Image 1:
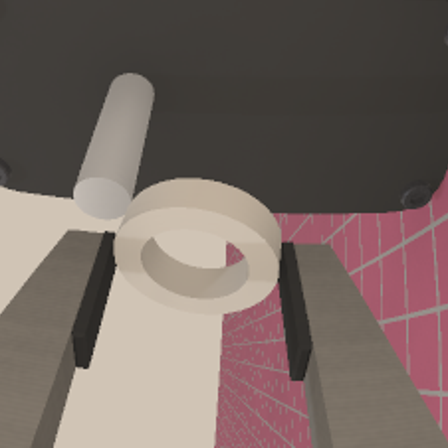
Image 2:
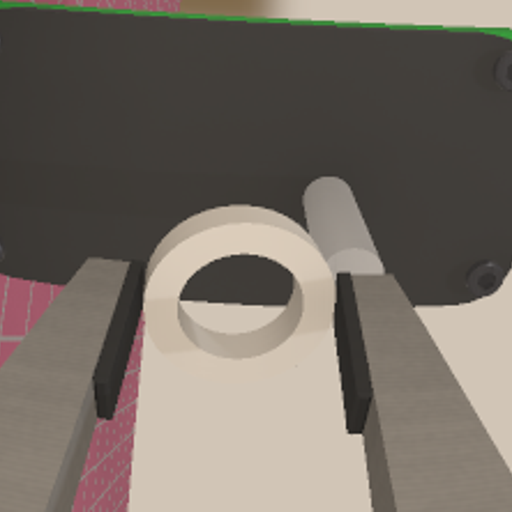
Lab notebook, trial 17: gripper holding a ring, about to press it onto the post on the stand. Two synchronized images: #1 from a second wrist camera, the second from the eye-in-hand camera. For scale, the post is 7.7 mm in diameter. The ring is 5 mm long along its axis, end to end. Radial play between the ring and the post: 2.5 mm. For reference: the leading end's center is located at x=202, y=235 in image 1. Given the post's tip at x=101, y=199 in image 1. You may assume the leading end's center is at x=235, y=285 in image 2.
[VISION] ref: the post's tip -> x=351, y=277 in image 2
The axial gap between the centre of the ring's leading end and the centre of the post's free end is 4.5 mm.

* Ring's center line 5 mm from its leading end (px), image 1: x=194, y=264
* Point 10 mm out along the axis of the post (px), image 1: x=86, y=254
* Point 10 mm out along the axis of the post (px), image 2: x=364, y=319
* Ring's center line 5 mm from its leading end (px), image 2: x=240, y=307
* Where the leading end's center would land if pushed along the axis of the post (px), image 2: x=237, y=268
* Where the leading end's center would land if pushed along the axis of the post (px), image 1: x=203, y=211
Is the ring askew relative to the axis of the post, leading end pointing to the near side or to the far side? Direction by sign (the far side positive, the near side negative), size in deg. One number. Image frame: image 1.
-1
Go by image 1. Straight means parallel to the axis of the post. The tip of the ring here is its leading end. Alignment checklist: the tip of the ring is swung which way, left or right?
right
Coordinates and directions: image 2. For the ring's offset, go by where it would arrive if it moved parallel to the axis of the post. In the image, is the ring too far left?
Yes
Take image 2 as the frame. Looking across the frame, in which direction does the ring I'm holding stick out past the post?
To the left.
